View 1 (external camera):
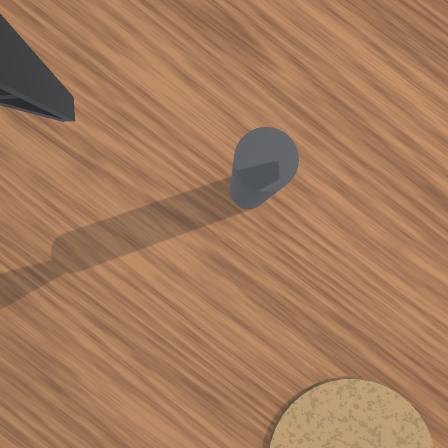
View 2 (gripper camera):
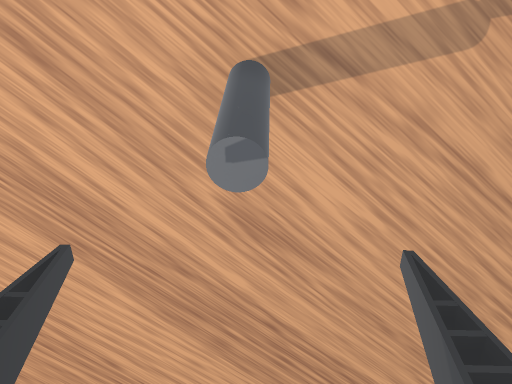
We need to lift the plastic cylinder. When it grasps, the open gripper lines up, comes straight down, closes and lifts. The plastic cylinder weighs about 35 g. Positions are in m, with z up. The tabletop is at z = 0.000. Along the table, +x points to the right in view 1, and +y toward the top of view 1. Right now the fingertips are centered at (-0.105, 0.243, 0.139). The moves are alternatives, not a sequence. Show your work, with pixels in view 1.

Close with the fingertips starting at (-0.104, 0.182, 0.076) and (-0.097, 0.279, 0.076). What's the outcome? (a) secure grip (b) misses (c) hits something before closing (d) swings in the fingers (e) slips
Open fingertips: (258, 301) and (273, 62)
Their height above the table: 0.076 m
Way in: clear.
The fingers overlap it by 0.022 m from their tips.
Width at the pads: 0.023 m
Once gripped, the pads press on it head-on.
Weight: about 35 g
Center of mass: (255, 178), 0.003 m horizontally from the middle of where it's gripped
The pads can hold that.
Answer: a

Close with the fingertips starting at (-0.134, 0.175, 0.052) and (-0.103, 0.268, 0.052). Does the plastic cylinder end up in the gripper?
Open fingertips: (188, 307) and (254, 108)
Their height above the table: 0.052 m
Way in: clear.
The fingers overlap it by 0.045 m from their tips.
They only catch its edge, so the first finger pushes it aside.
Answer: No
